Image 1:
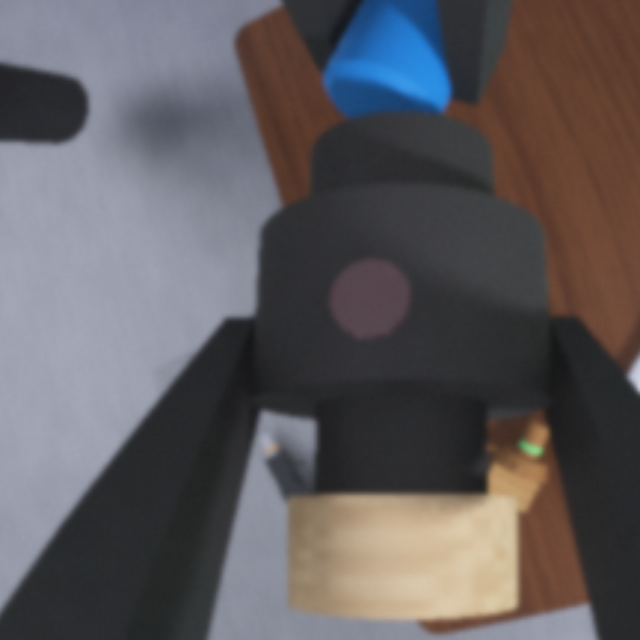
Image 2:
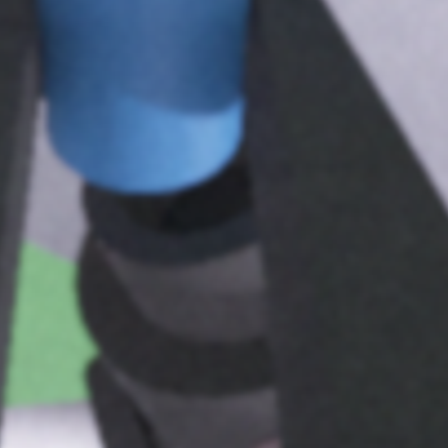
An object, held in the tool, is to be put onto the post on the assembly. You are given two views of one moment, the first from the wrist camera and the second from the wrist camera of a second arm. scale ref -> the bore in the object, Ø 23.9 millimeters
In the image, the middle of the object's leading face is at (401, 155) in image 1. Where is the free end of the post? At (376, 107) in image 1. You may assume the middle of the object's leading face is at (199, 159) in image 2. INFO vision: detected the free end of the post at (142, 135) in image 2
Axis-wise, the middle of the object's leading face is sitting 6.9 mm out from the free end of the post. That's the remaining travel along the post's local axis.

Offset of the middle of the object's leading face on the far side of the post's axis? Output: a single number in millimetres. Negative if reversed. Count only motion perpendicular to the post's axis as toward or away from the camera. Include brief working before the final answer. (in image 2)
Image 2: leading end at (199, 159), post at (142, 135)
Image 1: leading end at (401, 155), post at (376, 107)
Let g be the gap along the axis, d the offset away from image 2's camera, and s the offset to the right in image 2
s ≈ 7.3 mm
In image 2 it looks 3.1 mm out along the axis: 0.75 g - 0.66 d + 0.02 s = 3.1
In image 1 it looks 6.0 mm out along the axis: 0.88 g + 0.43 d - 0.21 s = 6.0
Solving: g = 6.9 mm, d = 3.4 mm
Answer: 3.4
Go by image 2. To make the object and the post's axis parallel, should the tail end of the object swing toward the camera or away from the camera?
toward
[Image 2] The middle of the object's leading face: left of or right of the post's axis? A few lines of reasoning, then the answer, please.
Leading end at (199, 159), post at (142, 135)
Gap along the axis ≈ 6.9 mm
Pushed straight on, it lands at (201, 119)
Its miss has a component of 58.8 px right
Scale that way ≈ 8.08 px/mm
Offset = 58.8 / 8.08 = 7.3 mm
Answer: right
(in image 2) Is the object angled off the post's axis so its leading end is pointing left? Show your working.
Leading end at (199, 159)
20 mm back along its center line: (245, 249)
If it were straight, that would be at (194, 264)
The difference has a component of 50.7 px right
At about 7.11 px/mm, that's 50.7 / 7.11 = 7.1 mm
Its tail end leans asin(7.1 / 20) = 21° that way, so its leading end points left
Answer: yes
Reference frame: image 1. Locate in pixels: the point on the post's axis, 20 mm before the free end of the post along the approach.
(334, 196)
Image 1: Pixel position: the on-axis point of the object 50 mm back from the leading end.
(402, 424)
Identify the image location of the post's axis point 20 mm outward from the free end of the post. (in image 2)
(141, 247)
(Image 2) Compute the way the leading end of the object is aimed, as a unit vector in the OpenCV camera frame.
[-0.35, -0.72, -0.60]
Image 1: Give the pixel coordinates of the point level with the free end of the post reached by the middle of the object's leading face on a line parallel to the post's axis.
(415, 125)
